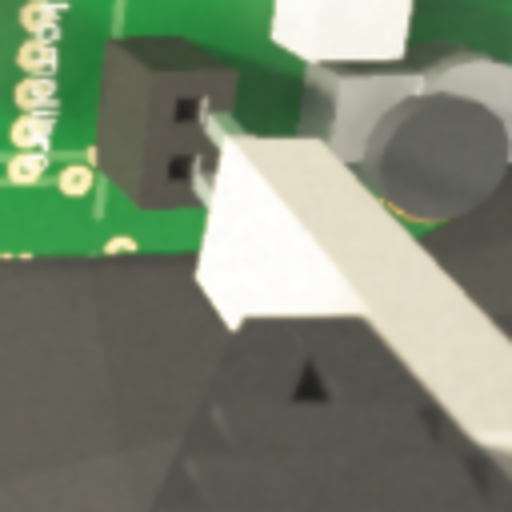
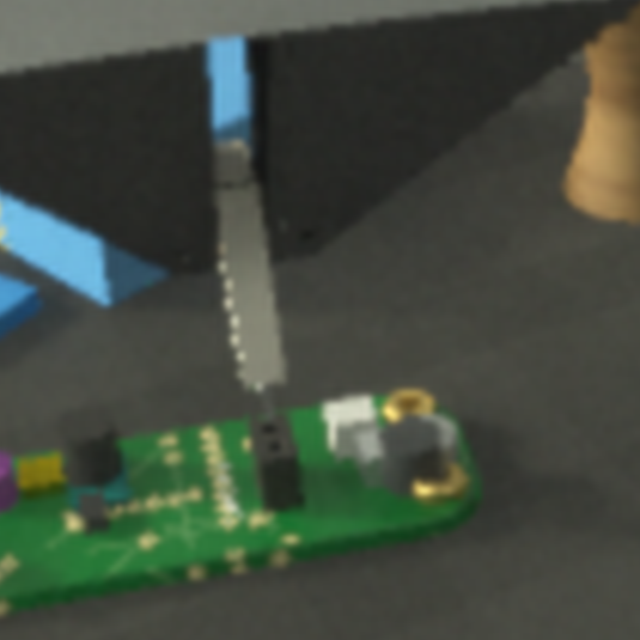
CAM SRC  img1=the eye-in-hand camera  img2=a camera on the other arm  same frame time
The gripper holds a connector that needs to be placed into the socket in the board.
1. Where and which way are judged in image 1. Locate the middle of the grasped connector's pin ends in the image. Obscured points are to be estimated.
(211,151)
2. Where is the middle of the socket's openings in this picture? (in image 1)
(187,140)
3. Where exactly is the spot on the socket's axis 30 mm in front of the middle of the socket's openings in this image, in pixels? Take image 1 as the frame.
(466,363)
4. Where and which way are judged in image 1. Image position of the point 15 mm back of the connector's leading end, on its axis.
(315,283)
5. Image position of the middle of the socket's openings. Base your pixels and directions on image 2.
(272,436)
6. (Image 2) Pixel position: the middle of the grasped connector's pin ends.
(267,406)
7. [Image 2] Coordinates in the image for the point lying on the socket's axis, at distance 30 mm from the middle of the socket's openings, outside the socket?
(249,209)
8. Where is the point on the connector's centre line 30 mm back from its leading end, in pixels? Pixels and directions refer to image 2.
(234,193)
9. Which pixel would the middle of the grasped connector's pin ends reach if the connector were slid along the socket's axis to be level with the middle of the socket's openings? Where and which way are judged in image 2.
(270,433)
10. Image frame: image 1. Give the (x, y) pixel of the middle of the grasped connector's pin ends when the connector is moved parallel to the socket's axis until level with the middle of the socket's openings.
(184,130)
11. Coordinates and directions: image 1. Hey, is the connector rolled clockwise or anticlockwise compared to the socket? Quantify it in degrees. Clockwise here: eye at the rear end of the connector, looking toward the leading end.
clockwise, 2°
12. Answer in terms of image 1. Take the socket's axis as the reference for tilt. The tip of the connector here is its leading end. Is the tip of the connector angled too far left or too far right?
Too far right
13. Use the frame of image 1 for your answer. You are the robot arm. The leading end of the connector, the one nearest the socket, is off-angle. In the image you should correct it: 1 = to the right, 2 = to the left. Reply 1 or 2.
2
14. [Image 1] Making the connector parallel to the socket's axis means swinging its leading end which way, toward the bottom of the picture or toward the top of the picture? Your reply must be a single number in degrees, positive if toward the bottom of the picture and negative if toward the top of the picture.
+7
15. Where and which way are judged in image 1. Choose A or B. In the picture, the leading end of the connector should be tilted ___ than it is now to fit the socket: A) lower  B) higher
A
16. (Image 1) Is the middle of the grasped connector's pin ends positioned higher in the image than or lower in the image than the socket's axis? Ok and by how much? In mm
higher, 0.6 mm
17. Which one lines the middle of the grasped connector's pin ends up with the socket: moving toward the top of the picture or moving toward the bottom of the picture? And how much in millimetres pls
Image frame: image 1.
down, 0.6 mm
